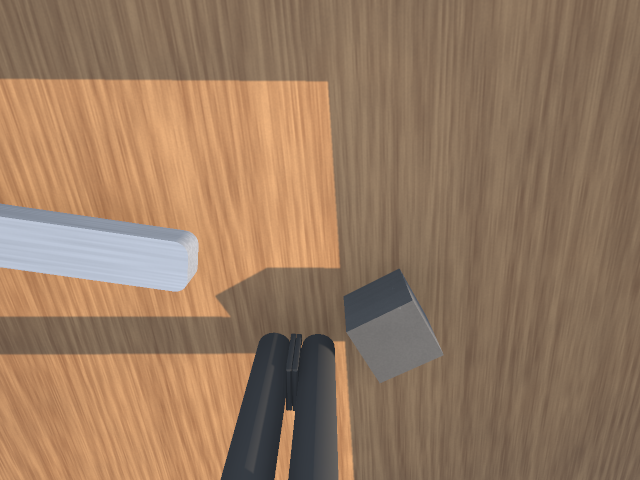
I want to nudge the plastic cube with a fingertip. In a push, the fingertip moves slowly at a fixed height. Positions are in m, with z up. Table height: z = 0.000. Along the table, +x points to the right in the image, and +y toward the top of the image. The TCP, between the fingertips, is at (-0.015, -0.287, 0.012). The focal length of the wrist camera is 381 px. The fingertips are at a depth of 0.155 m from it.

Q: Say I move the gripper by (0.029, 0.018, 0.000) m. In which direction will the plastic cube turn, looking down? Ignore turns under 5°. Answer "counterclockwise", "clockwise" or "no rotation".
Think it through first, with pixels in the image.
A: The push goes from (296, 352) to (368, 315).
In the image, it goes mostly right.
The center of mass is at (390, 323).
The push's line passes above the center of mass.
Pushing right, above the center of mass, turns it clockwise.
Answer: clockwise
